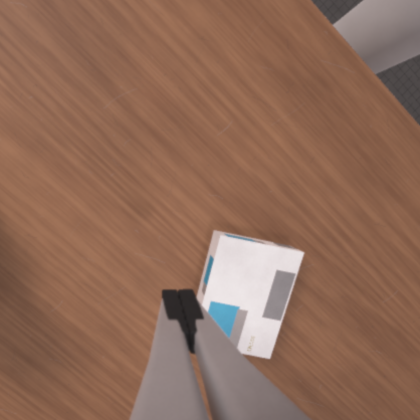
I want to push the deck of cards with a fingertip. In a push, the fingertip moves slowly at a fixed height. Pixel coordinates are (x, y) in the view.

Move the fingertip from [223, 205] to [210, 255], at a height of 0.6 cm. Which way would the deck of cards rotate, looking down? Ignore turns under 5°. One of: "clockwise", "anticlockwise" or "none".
anticlockwise
